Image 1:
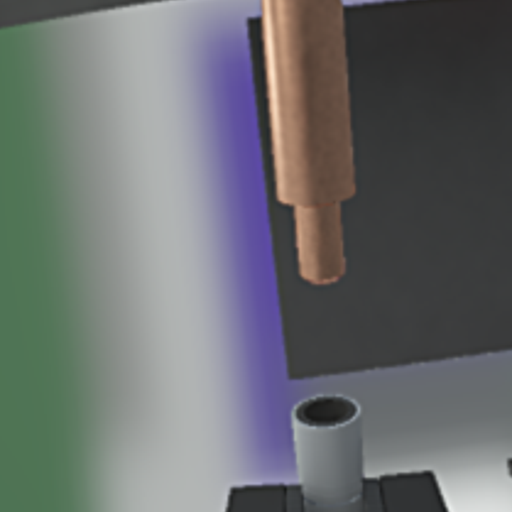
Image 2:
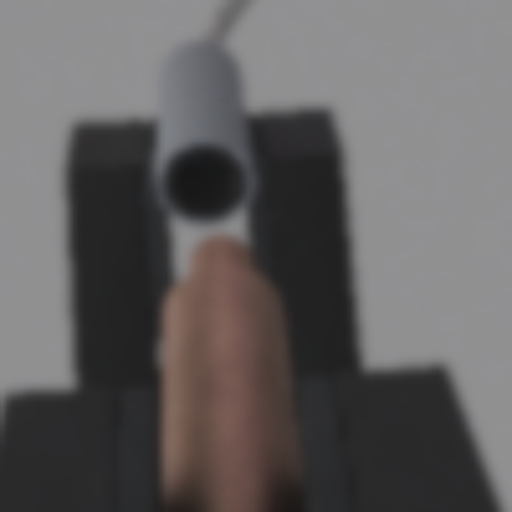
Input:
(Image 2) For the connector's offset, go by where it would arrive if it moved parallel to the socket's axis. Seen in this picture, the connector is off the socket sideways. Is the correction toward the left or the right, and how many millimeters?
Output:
Toward the left, 1.0 mm
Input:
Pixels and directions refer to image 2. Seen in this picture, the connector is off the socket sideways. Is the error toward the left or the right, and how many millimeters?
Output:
Toward the right, 1.0 mm
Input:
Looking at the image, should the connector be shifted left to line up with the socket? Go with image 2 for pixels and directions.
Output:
Yes
